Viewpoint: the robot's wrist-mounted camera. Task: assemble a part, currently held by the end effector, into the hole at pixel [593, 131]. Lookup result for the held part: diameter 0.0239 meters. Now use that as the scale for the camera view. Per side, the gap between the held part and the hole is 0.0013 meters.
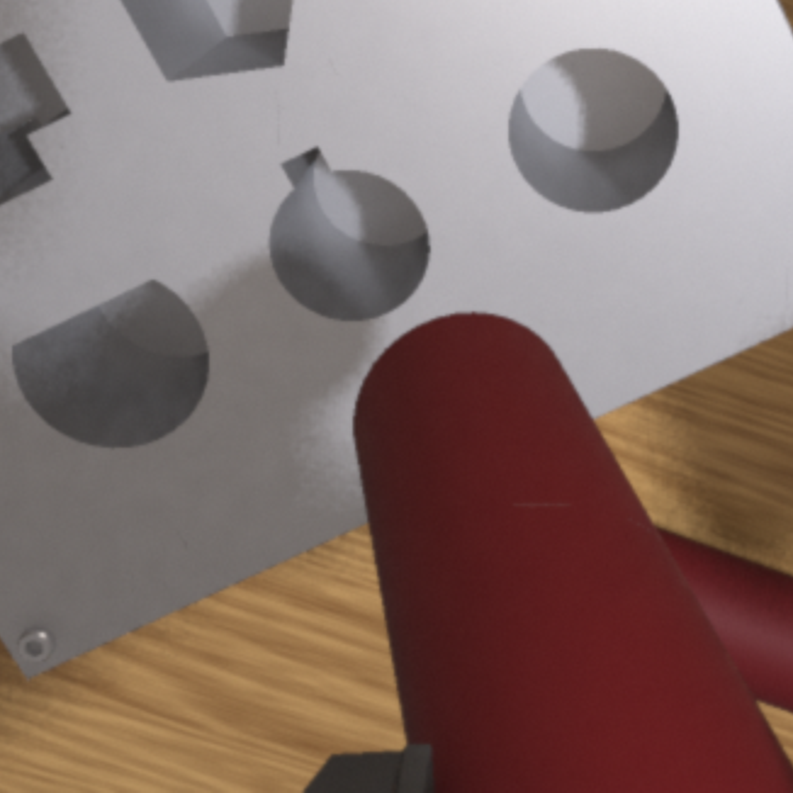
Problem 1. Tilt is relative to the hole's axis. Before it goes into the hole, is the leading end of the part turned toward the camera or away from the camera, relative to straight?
away

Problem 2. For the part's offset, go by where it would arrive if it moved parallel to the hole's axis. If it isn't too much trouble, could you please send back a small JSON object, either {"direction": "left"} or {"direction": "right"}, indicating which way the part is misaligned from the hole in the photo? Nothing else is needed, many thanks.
{"direction": "left"}

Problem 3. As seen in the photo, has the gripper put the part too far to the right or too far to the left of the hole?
It has put it too far to the left.

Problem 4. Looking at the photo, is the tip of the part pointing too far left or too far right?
It's pointing too far left.

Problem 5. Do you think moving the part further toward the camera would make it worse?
No
